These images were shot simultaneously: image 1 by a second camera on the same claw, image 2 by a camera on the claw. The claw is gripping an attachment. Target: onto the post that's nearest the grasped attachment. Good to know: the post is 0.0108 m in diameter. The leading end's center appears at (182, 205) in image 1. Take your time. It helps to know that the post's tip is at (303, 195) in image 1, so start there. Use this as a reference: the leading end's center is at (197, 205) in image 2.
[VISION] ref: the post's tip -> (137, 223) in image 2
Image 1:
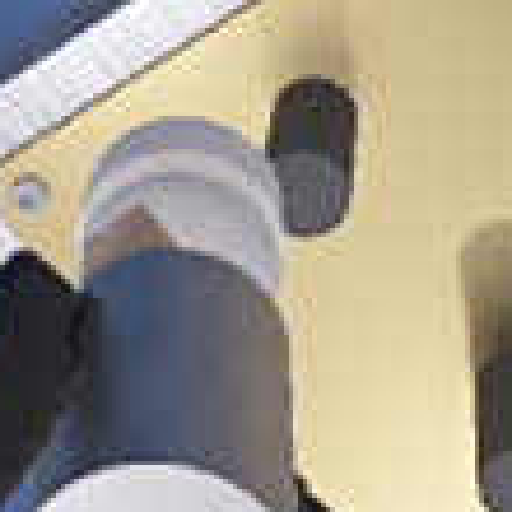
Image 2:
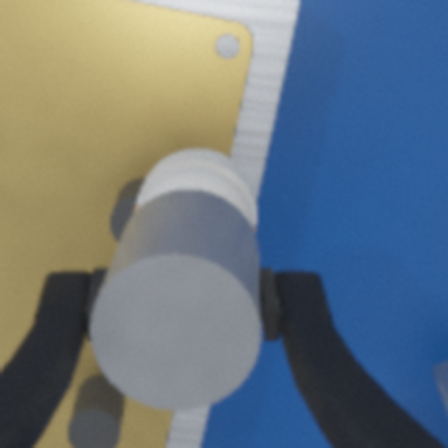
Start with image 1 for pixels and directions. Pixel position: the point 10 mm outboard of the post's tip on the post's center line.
(298, 237)
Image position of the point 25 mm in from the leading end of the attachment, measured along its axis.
(174, 321)
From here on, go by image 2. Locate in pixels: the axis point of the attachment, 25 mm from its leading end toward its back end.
(191, 243)
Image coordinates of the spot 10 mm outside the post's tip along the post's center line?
(135, 234)
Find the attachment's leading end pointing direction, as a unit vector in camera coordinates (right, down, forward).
[0.06, -0.11, 0.99]
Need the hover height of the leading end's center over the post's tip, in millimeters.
11.1
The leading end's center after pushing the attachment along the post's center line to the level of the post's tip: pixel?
(197, 194)
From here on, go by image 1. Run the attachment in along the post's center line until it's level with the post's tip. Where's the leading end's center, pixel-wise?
(194, 161)
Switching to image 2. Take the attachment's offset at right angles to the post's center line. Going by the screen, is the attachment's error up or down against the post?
The error is up on the screen.
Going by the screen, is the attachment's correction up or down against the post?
The correction is down on the screen.
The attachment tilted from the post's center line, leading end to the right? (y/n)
Yes
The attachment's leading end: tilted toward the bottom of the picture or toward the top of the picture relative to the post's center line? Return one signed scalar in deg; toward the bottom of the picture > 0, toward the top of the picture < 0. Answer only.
-4
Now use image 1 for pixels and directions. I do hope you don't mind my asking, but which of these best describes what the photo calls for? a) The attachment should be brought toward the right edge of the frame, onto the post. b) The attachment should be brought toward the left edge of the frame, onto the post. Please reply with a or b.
a
